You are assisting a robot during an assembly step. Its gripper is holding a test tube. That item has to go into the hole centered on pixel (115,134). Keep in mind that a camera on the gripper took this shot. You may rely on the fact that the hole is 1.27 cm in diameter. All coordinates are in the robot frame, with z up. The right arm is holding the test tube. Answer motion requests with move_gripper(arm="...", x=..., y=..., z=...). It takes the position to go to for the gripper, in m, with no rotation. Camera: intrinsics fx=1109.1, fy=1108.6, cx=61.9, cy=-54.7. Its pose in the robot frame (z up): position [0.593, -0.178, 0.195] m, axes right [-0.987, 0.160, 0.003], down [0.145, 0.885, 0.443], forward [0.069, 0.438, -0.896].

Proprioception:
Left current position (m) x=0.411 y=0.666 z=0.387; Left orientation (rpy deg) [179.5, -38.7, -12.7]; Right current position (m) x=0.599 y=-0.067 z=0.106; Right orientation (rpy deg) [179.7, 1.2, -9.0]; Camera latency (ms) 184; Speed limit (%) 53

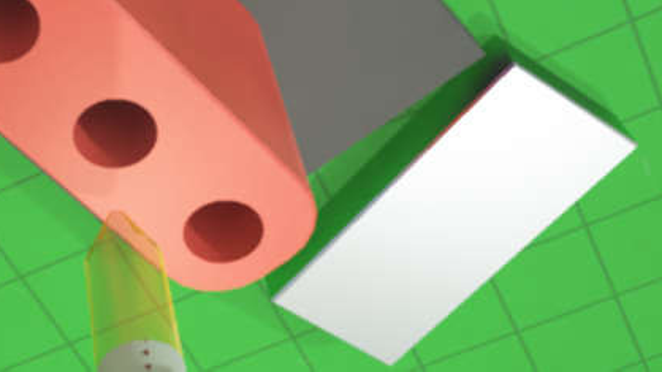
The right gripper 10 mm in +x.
move_gripper(arm="right", x=0.609, y=-0.067, z=0.106)
